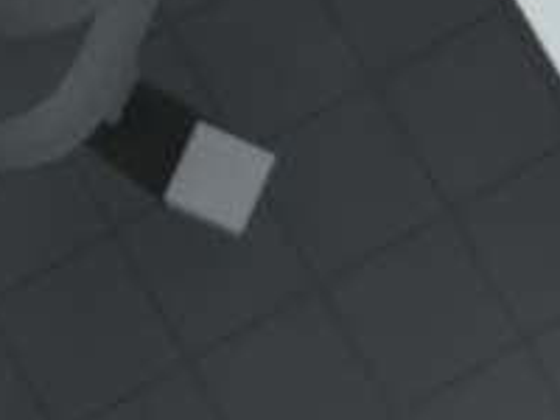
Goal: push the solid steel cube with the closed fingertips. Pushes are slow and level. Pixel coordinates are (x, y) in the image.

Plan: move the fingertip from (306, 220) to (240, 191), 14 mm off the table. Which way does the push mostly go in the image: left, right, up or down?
left

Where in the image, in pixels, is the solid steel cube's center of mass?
(219, 181)

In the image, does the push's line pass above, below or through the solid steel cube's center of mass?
Through it

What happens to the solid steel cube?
It slides along with almost no turn.
